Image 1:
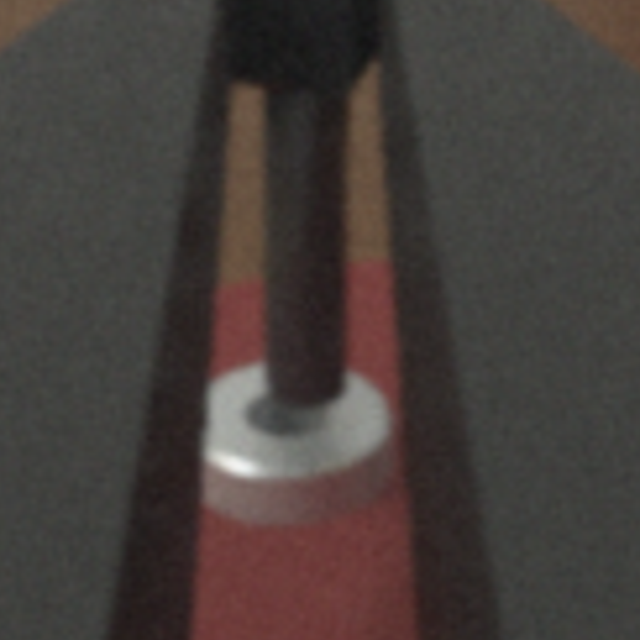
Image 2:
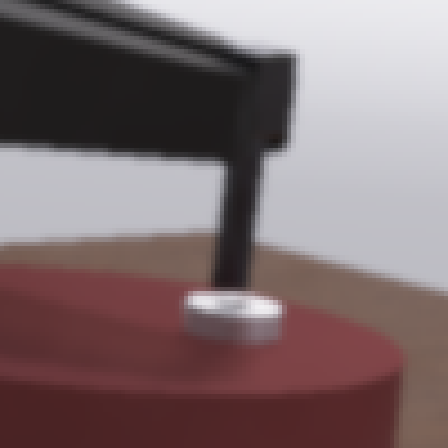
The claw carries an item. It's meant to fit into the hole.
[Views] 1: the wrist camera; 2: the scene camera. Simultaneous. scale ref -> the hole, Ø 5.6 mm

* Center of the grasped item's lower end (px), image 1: [305, 387]
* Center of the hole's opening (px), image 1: [288, 412]
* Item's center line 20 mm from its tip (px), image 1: [306, 88]
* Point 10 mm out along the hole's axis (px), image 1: [283, 271]
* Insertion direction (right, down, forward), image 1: [0.03, 0.94, 0.34]
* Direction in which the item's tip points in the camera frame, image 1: [0.00, 0.95, 0.30]
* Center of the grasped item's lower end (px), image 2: [229, 289]
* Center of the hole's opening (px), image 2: [233, 304]
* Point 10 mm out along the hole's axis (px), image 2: [241, 229]
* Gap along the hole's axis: 2.0 mm
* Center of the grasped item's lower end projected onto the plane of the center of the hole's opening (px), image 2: [227, 304]
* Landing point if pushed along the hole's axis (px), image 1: [306, 414]
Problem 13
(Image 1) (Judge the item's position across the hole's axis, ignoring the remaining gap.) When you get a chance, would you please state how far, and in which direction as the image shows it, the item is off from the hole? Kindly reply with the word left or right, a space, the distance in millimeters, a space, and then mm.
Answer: right 1.2 mm
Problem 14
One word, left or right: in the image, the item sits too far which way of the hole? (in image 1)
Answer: right
